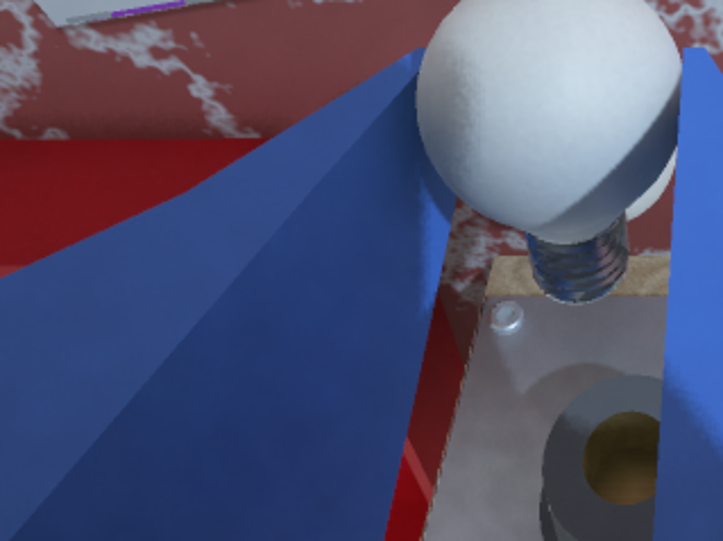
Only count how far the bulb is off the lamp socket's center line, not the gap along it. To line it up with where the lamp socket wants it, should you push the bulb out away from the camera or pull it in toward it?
Pull in
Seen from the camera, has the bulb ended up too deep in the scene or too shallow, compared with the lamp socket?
Too deep
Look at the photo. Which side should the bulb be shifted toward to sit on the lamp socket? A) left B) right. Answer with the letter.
B
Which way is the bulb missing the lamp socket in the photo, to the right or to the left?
It's missing it to the left.
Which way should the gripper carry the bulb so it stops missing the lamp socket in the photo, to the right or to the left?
It should carry it to the right.
